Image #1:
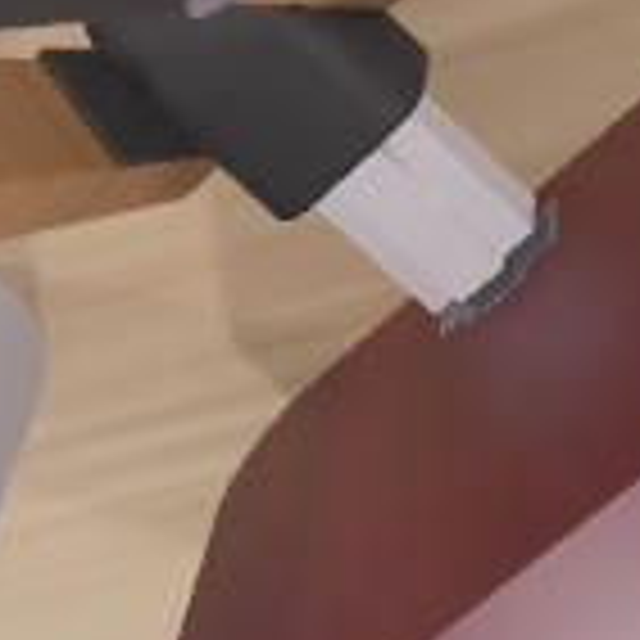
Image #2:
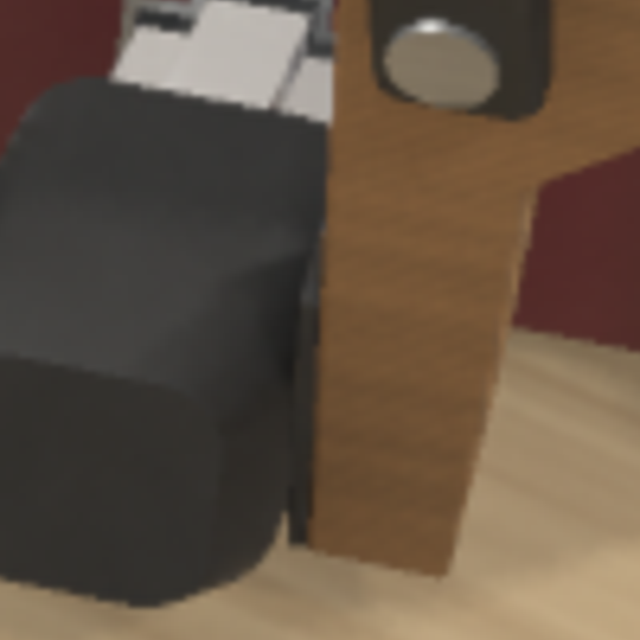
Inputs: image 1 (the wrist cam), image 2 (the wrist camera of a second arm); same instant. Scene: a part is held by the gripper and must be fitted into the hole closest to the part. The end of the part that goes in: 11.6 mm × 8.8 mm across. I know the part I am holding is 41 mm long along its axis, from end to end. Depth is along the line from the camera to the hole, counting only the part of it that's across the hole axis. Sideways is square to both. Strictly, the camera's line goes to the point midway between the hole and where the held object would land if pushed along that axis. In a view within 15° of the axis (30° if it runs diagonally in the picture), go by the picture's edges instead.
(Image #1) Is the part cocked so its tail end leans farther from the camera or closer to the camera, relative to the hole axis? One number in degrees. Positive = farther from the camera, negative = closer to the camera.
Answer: 0
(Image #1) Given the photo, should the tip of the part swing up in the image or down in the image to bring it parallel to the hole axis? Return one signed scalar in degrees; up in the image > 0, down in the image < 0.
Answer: 0
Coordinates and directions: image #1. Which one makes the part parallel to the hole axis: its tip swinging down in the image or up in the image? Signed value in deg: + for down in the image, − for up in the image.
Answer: 0
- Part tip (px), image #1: (486, 256)
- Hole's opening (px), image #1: (499, 266)
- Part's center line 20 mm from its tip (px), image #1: (316, 99)
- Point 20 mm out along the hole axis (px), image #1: (330, 108)
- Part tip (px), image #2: (247, 106)
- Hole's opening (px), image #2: (249, 95)
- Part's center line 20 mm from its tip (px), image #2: (167, 277)
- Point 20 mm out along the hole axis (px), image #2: (168, 264)
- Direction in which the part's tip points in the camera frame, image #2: [0.25, -0.41, 0.88]
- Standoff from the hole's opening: 1 mm
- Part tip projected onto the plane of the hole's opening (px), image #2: (252, 96)
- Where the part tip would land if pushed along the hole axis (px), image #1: (497, 267)
